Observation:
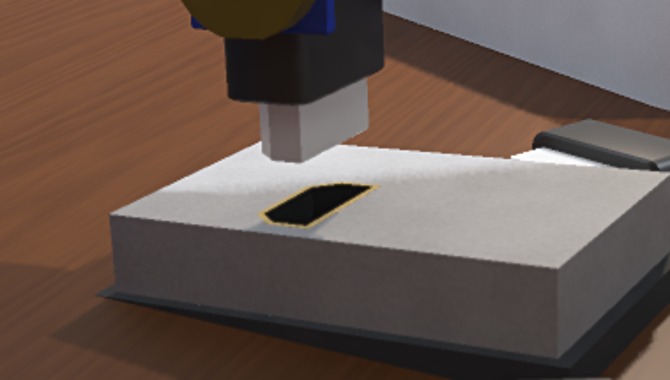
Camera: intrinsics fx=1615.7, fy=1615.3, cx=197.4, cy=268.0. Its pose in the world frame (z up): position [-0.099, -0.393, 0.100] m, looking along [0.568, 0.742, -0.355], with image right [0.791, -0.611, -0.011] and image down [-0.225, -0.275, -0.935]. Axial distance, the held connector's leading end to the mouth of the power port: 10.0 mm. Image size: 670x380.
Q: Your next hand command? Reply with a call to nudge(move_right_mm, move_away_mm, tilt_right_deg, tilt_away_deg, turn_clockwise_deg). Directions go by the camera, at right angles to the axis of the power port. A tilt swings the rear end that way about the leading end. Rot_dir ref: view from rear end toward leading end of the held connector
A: nudge(0.0, 0.0, 0, 0, 0)
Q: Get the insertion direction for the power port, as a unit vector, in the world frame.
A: [0.02, -0.07, -1.00]
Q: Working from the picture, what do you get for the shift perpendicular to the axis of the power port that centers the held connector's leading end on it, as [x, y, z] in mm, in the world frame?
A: [0.0, 0.0, 0.0]
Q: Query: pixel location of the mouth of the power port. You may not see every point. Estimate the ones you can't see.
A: [314, 203]
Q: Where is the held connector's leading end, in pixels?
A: [311, 144]
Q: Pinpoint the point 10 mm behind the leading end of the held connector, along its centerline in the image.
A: [308, 83]
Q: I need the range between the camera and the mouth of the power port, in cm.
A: 26.5 cm
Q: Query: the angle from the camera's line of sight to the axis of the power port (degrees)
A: 73 deg
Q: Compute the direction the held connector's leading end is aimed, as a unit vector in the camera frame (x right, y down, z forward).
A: [0.07, 0.95, 0.32]
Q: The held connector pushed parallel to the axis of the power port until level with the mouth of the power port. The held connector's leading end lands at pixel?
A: [314, 203]
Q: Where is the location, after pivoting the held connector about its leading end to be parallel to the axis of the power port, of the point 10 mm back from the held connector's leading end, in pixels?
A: [308, 83]
